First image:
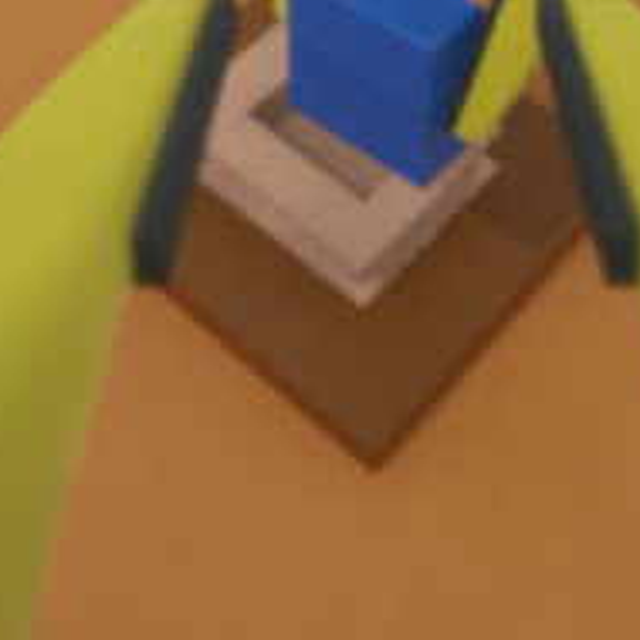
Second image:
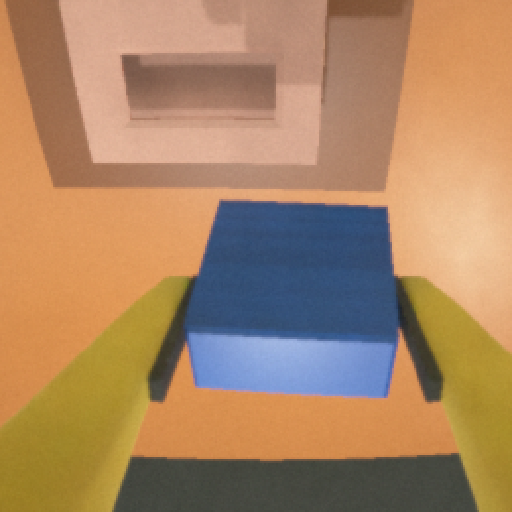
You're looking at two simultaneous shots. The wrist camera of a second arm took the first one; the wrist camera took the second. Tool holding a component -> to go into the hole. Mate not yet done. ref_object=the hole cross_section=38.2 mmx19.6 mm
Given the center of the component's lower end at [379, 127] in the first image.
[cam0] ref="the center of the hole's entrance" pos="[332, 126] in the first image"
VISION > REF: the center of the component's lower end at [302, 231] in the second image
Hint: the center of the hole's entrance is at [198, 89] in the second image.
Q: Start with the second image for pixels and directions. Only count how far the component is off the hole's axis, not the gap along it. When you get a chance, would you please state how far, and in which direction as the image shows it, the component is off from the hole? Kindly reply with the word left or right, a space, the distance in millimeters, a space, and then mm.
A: right 28 mm
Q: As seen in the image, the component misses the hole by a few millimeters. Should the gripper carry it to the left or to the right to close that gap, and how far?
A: To the left, 28 mm
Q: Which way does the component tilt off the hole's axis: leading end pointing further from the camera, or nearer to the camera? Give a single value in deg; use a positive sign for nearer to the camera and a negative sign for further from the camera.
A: -6
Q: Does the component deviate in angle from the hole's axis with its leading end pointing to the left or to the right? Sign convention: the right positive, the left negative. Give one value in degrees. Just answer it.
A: +4
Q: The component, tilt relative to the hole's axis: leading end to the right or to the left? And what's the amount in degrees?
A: Right, 4°
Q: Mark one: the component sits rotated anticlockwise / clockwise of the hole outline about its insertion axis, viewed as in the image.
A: anticlockwise
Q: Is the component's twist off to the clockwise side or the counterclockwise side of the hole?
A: counterclockwise
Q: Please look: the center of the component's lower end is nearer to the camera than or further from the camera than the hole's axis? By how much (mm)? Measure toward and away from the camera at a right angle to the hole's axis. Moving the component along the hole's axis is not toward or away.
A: Further, 10 mm
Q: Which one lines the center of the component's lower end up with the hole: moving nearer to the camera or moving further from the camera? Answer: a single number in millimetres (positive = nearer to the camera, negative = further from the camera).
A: +10
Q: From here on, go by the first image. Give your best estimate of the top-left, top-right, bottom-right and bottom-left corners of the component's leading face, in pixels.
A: [294, 109], [340, 72], [465, 147], [421, 188]
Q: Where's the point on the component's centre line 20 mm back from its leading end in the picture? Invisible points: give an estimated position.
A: [381, 55]
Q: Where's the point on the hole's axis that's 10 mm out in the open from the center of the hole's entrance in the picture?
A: [331, 101]
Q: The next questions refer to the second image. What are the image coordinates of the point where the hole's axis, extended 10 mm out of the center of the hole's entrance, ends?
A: [192, 110]
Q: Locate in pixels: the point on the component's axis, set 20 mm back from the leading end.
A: [297, 295]
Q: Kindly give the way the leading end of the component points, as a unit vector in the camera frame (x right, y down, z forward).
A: [0.07, -0.64, 0.77]
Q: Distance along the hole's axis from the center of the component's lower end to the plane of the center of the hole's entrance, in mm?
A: 37 mm
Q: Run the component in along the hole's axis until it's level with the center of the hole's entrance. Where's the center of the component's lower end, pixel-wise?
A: [302, 133]
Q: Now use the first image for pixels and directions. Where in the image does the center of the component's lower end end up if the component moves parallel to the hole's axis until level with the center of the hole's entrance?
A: [379, 225]
